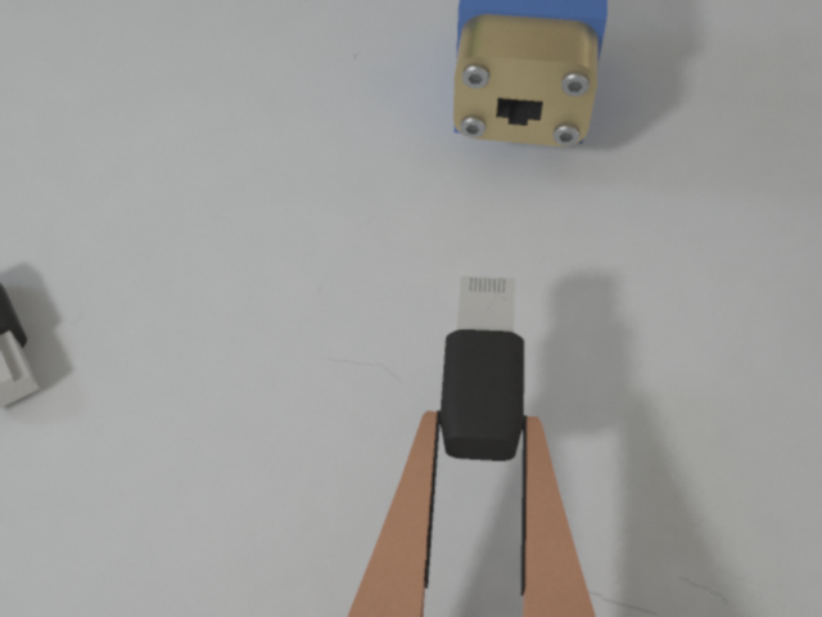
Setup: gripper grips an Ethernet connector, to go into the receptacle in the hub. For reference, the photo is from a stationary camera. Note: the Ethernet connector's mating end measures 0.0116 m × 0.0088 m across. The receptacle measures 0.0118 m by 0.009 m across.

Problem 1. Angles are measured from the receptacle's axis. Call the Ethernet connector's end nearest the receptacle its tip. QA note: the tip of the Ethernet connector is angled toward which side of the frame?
Left

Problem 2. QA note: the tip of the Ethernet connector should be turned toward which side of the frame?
Right

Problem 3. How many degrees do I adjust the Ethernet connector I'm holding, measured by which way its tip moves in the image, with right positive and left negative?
3°

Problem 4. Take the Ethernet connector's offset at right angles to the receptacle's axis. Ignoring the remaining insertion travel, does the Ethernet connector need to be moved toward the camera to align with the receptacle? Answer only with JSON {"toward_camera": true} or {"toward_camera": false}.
{"toward_camera": false}

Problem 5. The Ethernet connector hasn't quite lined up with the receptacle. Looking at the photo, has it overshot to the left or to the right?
It has overshot to the left.
